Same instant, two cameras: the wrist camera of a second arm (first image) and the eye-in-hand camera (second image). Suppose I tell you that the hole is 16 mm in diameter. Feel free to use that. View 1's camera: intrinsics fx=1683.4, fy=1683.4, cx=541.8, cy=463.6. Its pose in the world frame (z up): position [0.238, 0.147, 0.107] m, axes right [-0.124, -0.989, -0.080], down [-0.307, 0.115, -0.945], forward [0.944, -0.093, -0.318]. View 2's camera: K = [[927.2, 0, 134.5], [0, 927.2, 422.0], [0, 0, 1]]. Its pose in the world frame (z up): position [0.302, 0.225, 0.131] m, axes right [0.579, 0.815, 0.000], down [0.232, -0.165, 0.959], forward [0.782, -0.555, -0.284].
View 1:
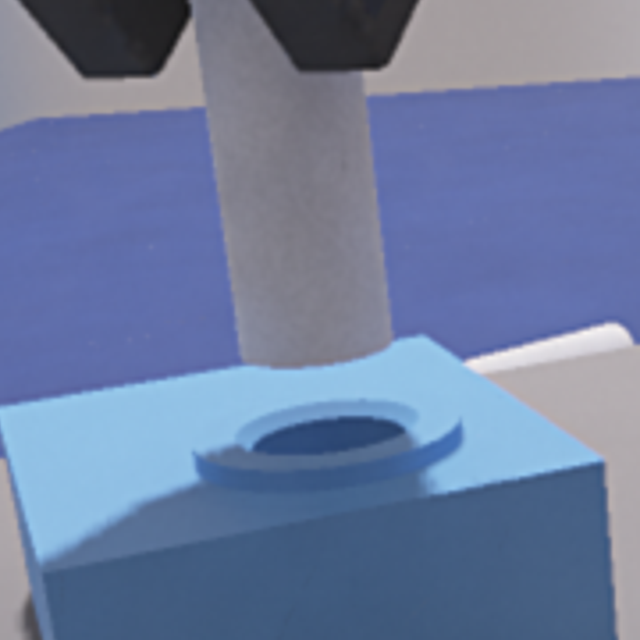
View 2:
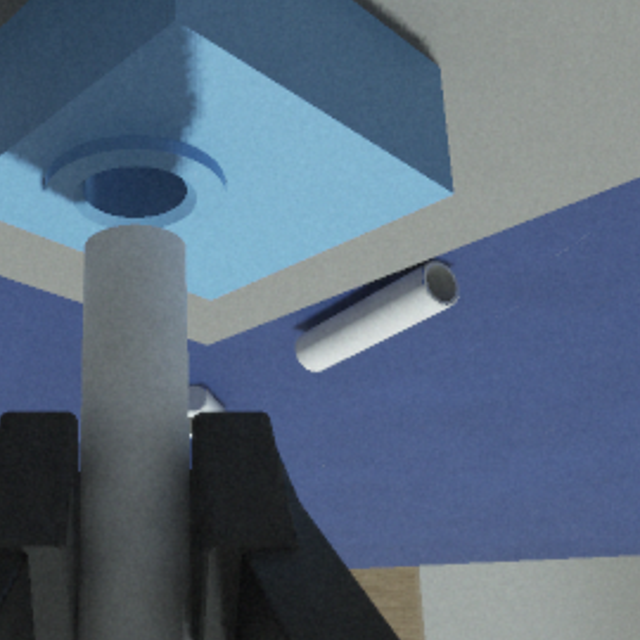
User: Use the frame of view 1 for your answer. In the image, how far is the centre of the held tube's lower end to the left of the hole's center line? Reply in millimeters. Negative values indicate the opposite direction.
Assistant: 0.0
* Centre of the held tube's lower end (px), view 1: (317, 348)
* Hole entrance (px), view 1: (327, 426)
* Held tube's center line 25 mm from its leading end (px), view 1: (285, 97)
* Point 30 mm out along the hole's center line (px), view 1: (290, 130)
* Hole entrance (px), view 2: (135, 200)
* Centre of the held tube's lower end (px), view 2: (135, 249)
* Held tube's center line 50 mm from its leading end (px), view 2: (135, 586)
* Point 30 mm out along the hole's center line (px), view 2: (135, 387)
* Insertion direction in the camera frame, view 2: [0.00, -0.96, 0.28]
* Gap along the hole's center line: 8.2 mm
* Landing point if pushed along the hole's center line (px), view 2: (135, 200)
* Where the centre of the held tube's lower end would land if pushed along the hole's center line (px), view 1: (327, 426)
